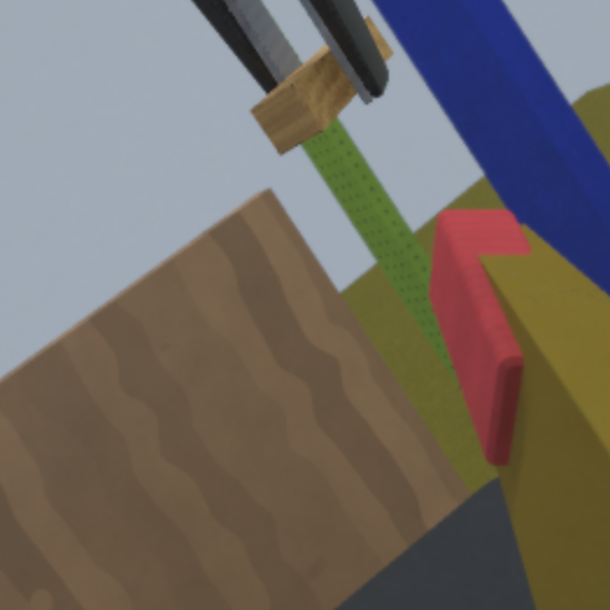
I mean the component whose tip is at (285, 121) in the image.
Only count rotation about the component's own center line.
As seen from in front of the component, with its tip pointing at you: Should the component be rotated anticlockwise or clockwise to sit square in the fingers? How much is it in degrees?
clockwise, 4°
